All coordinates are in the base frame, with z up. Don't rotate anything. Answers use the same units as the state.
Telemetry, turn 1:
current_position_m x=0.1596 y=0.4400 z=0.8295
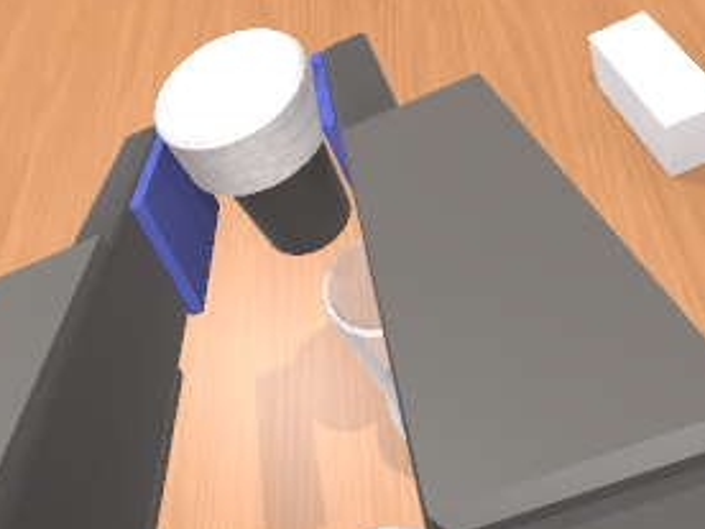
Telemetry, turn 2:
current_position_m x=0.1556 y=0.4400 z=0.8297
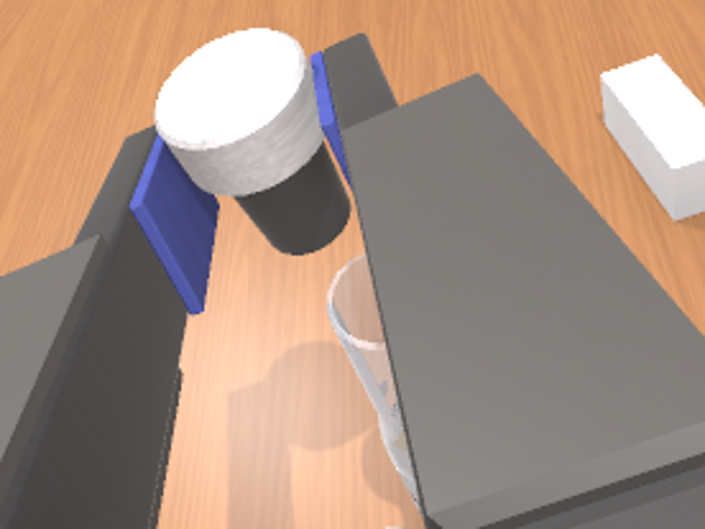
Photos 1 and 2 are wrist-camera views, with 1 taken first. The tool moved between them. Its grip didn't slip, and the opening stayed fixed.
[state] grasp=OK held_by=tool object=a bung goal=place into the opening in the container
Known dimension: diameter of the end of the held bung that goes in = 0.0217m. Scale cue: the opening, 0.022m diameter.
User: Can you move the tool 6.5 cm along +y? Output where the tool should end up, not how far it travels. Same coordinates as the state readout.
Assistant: x=0.1556 y=0.5050 z=0.8297
